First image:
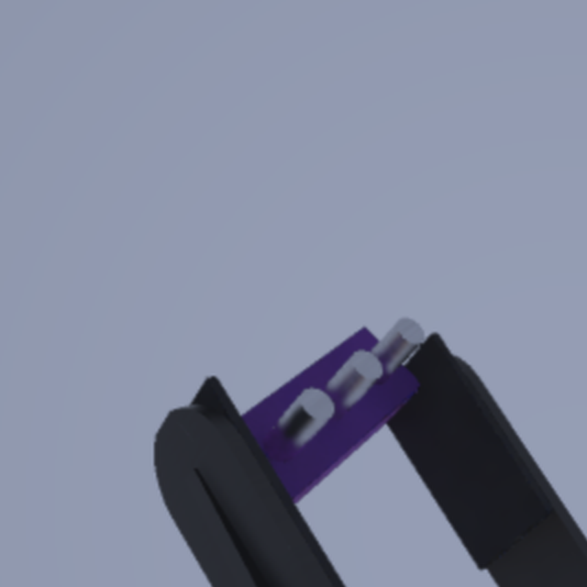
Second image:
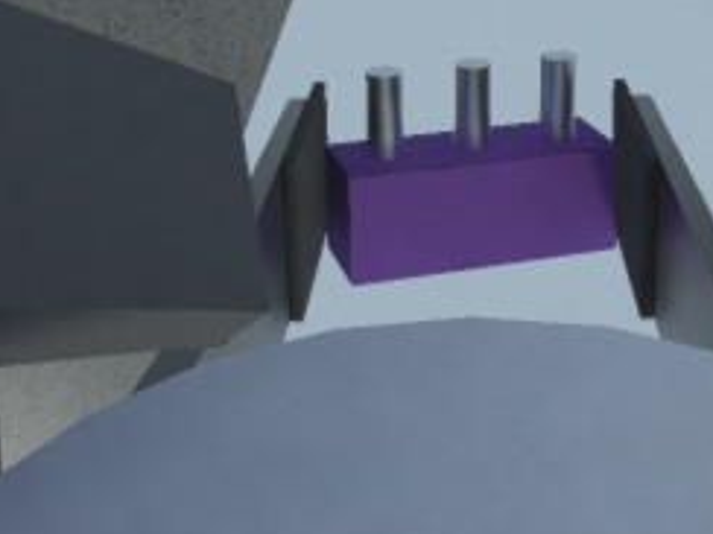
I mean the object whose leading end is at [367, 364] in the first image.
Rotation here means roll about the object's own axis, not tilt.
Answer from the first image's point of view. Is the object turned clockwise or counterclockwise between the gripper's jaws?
Counterclockwise
